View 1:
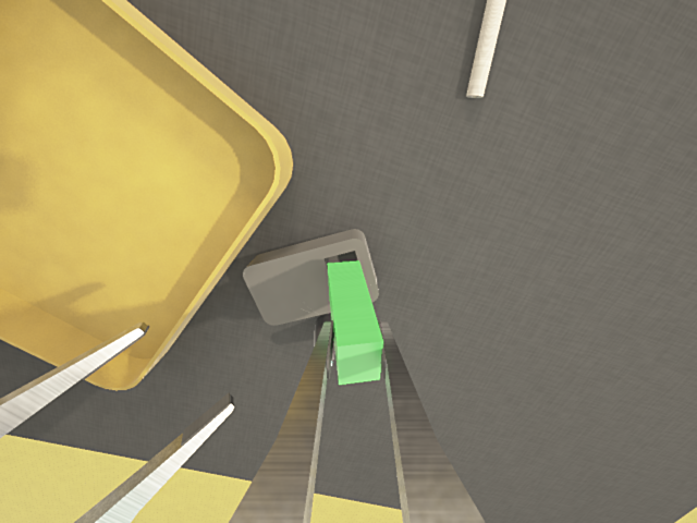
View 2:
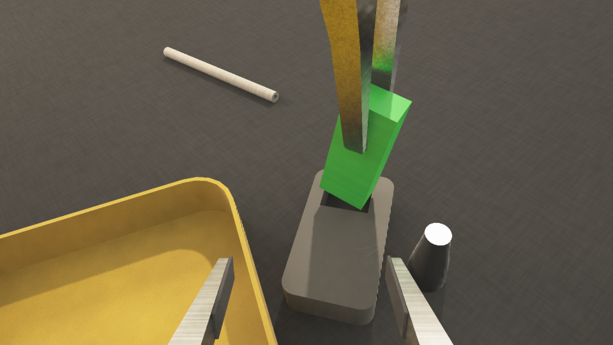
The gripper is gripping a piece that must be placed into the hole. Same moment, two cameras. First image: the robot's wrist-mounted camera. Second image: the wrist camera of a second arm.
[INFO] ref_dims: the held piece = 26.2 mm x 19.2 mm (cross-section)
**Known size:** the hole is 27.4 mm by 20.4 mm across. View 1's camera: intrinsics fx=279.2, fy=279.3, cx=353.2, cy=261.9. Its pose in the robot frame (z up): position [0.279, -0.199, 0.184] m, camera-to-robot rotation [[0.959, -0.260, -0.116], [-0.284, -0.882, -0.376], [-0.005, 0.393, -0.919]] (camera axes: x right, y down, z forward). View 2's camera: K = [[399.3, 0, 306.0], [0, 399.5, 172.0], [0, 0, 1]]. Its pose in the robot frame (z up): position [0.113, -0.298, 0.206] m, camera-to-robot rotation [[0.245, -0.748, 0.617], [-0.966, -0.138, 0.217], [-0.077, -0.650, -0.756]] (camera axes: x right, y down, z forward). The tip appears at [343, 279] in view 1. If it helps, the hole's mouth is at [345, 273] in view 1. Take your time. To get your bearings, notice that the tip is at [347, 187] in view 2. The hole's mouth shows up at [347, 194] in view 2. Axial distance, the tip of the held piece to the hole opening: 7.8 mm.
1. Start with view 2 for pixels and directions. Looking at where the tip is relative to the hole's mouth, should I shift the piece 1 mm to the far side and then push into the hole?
Not yet. Tilt the piece's back end 13° left and 3° to the near side, pivoting on its tip. Roll it 15° counterclockwise, as seen from its back end. Then make that move, and push it straight in.

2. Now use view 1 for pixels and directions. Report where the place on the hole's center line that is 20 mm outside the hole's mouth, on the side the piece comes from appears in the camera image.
[344, 288]

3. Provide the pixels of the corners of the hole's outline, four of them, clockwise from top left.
[323, 258], [355, 250], [366, 287], [336, 295]

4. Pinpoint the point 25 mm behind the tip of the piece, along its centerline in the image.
[349, 307]

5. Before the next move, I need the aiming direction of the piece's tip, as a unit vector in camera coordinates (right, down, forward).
[-0.14, -0.55, 0.83]

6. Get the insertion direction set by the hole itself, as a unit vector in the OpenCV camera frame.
[0.01, -0.39, 0.92]

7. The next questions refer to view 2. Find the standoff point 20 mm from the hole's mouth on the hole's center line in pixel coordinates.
[347, 172]

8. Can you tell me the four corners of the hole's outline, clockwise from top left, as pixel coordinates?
[327, 178], [373, 185], [367, 213], [319, 205]

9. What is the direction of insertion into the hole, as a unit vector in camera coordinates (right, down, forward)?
[0.08, 0.65, 0.76]

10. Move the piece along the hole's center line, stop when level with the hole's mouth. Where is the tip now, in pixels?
[347, 196]

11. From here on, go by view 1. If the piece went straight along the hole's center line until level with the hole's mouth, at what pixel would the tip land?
[344, 274]

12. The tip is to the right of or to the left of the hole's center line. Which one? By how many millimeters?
Left, 1 mm

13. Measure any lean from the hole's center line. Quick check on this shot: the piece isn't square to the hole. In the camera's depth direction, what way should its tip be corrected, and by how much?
Away from the camera, 10°

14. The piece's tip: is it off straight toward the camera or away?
Toward, by 10°.

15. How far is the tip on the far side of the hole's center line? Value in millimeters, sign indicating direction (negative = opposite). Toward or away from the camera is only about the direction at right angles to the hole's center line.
1
